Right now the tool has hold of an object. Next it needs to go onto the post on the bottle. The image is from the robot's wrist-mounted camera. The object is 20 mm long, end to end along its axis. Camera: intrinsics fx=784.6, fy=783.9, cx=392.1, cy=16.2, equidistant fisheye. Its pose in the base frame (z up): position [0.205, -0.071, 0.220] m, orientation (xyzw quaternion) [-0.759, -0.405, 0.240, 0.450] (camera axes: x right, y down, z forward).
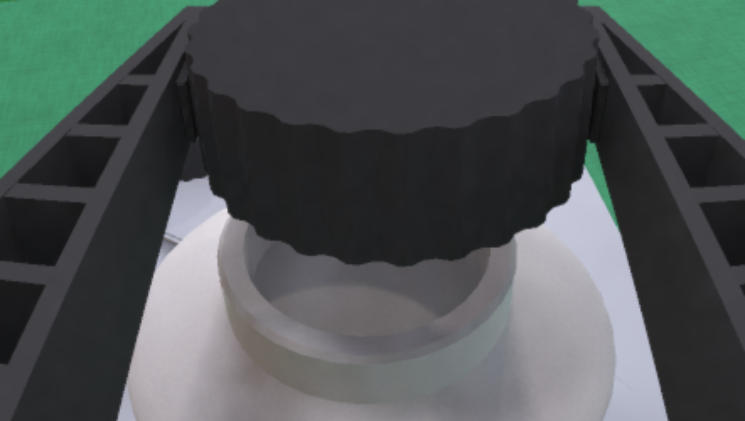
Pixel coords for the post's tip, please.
(366, 239)
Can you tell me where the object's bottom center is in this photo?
(394, 137)
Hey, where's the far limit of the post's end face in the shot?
(367, 150)
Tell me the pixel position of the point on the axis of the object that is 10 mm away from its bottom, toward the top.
(392, 81)
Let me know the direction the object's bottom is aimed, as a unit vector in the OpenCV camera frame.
[0.02, 0.91, 0.41]
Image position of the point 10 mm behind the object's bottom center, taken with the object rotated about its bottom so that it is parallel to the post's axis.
(394, 84)
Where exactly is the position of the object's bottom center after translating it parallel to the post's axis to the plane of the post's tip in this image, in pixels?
(394, 247)
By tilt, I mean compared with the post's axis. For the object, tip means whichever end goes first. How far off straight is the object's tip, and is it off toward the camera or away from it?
4°, toward the camera
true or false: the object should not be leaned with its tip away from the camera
false
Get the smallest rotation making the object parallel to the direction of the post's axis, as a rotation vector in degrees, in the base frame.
[1, 4, 0]
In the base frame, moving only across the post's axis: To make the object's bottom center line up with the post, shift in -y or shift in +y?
-y
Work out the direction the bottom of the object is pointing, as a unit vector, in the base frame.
[0.08, -0.02, -1.00]
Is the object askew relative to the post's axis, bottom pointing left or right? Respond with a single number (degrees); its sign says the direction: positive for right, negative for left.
1
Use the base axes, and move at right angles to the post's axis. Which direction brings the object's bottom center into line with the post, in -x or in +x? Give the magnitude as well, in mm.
4 mm -x
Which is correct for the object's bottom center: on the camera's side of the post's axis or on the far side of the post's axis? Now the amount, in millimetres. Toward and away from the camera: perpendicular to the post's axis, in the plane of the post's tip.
2 mm to the camera's side
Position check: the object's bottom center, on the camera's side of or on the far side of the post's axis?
Camera's side
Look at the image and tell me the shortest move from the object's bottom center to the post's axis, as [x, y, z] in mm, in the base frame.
[-4.2, -3.0, 0.0]
